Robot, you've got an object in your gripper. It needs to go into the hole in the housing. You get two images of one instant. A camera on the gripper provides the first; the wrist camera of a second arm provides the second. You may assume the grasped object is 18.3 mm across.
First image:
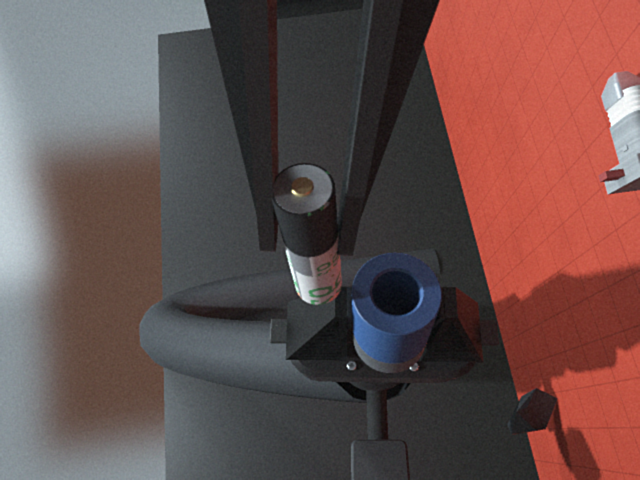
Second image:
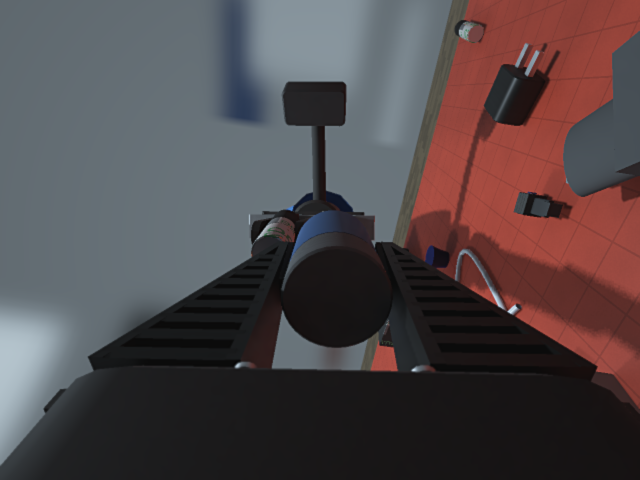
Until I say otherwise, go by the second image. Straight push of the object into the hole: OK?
Not yet. Move the object 28 mm right and 11 mm to the near side. Then slide it straight in.
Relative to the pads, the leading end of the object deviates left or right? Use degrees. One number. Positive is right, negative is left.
7
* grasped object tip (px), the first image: [318, 283]
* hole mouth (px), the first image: [396, 291]
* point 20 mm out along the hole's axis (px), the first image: [400, 269]
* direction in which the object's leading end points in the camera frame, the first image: [0.07, 0.49, 0.87]
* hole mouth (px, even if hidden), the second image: [333, 246]
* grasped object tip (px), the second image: [269, 253]
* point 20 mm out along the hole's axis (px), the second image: [332, 235]
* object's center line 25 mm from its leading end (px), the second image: [277, 239]
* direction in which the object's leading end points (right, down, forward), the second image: [-0.02, 0.28, -0.96]
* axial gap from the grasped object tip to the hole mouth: 0 mm
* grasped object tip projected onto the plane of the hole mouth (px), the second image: [269, 253]
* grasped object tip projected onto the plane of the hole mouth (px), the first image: [318, 283]
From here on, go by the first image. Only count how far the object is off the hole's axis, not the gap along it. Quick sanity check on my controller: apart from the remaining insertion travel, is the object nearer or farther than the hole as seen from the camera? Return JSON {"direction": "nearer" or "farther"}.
{"direction": "farther"}
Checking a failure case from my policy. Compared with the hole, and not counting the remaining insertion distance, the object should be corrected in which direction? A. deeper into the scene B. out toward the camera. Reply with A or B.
B
